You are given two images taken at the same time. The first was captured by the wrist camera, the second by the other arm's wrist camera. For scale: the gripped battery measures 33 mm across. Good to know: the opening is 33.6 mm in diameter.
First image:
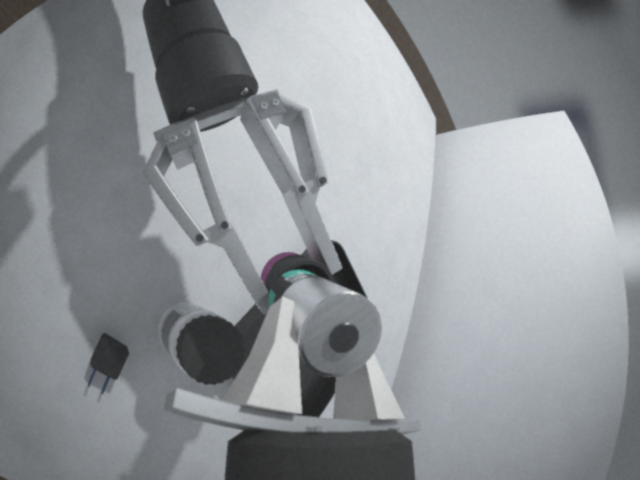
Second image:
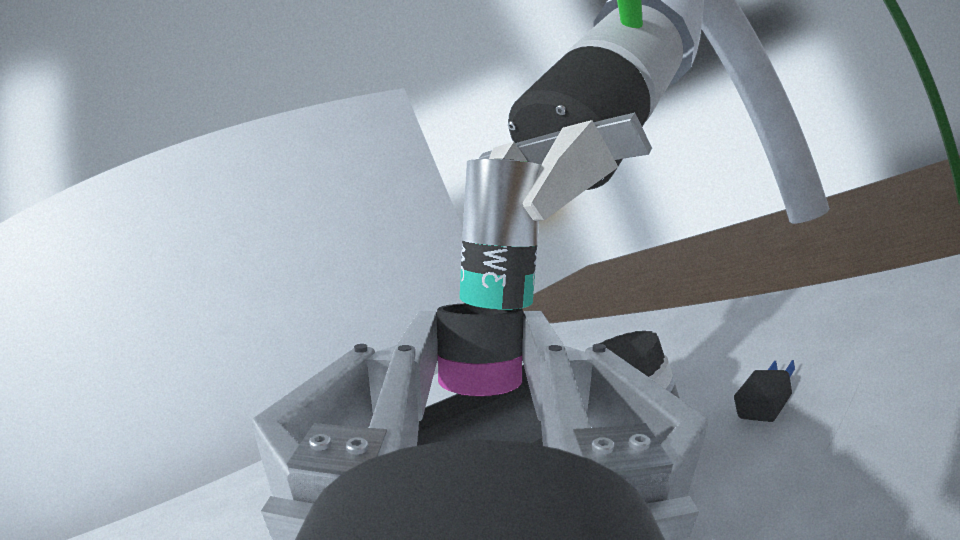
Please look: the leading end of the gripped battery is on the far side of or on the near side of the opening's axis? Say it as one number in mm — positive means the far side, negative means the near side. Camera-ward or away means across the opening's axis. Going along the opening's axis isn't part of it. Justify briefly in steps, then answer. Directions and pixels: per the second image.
The second image: tip at (496, 300), opening at (480, 308)
The first image: tip at (297, 298), opening at (306, 292)
Let g be the gap along the axis, d the offset away from the second image's camera, and s the offset to the right in the second image
s ≈ 7.2 mm
In the second image it looks 3.6 mm out along the axis: 0.99 g + 0.15 d = 3.6
In the first image it looks -2.0 mm out along the axis: 0.47 g + 0.78 d - 0.42 s = -2.0
Solving: g = 3.8 mm, d = -1.0 mm
Final answer: -1.0
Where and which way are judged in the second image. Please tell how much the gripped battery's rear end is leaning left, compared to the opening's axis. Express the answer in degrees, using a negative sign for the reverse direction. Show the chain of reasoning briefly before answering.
Tip at (496, 300)
50 mm back along its center line: (503, 188)
If it were straight, that would be at (496, 188)
The difference has a component of 6.7 px right
At about 2.27 px/mm, that's 6.7 / 2.27 = 3.0 mm
Its rear end leans asin(3.0 / 50) = 3° that way, so its tip points left
Final answer: -3
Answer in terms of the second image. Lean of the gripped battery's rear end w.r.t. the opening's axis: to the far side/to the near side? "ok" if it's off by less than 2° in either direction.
Near side
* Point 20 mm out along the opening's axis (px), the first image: (321, 302)
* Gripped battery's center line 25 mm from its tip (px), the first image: (311, 310)
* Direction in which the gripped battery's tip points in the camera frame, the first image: [-0.35, -0.02, 0.94]
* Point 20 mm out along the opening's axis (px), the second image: (480, 264)
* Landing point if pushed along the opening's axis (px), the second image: (496, 308)
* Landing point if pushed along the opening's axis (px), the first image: (294, 296)
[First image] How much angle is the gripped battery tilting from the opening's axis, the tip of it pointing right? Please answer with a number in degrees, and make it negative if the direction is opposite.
+6
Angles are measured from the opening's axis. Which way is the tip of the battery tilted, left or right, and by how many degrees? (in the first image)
Right, 6 degrees
